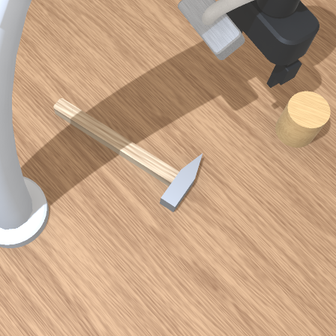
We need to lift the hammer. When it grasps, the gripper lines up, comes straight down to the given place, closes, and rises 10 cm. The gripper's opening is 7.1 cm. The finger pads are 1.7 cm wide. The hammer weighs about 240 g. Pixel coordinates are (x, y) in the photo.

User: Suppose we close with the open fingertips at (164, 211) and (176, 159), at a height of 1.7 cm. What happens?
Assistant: It slips out as the fingers close.
